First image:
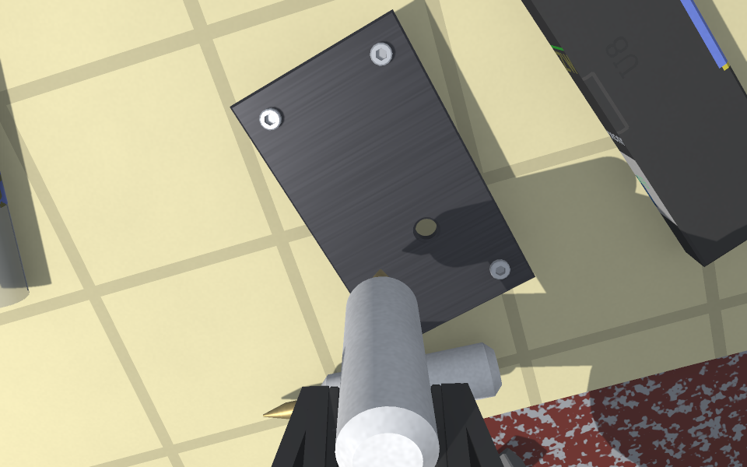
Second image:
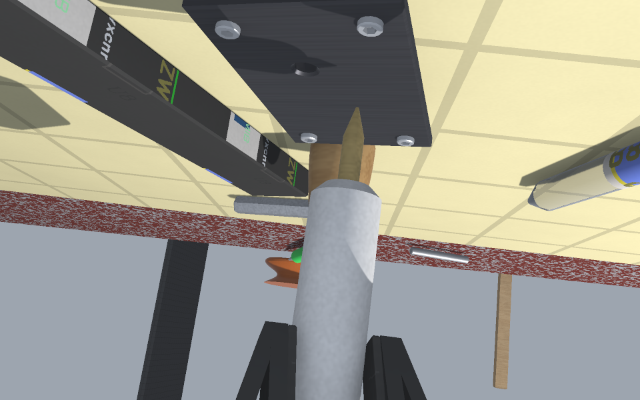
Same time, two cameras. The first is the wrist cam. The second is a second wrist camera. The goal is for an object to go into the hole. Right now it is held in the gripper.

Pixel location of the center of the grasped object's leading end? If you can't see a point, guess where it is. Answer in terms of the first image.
(380, 270)
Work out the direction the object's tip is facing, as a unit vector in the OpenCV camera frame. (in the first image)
[-0.02, -0.34, 0.94]
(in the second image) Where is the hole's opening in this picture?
(305, 69)
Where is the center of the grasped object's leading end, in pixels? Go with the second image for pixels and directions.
(357, 107)
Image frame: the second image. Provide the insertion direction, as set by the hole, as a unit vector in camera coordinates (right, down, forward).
[0.12, -0.96, 0.24]
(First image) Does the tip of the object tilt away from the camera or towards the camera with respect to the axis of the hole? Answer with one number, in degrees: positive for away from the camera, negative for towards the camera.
0
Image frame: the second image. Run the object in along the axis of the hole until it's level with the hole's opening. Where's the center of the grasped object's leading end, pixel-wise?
(361, 69)
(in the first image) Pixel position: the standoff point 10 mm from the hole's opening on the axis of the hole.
(430, 248)
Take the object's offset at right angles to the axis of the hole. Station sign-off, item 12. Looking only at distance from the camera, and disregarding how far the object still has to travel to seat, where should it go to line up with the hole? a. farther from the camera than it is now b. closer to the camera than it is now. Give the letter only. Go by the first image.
b
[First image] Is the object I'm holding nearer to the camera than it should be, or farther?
It's farther than it should be.
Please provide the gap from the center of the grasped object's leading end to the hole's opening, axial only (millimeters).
7.4 mm
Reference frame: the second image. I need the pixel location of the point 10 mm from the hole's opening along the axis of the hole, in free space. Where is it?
(297, 120)
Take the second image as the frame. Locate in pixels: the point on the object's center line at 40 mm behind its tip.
(327, 345)
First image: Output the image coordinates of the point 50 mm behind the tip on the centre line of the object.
(387, 443)
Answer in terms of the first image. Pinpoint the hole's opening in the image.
(426, 230)
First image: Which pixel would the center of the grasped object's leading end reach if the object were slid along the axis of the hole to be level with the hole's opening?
(380, 255)
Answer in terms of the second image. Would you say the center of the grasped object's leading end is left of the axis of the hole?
no
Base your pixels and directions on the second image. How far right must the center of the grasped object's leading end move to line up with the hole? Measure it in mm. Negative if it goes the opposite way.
-10.0
